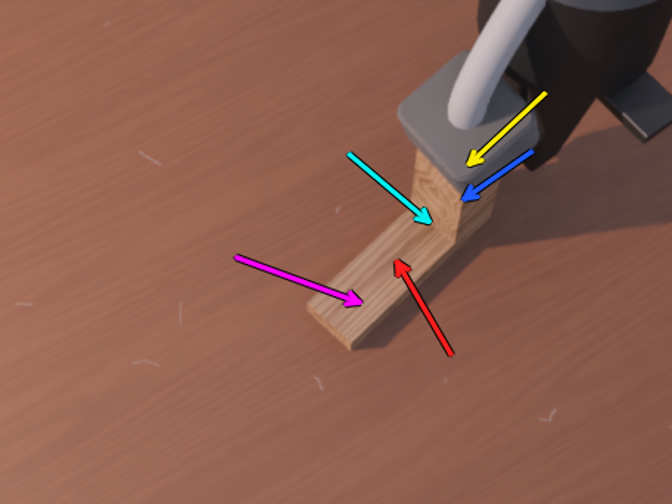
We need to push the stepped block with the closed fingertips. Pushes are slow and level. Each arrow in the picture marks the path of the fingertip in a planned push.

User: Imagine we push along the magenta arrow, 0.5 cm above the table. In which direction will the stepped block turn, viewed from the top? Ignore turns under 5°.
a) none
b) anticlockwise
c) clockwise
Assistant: b
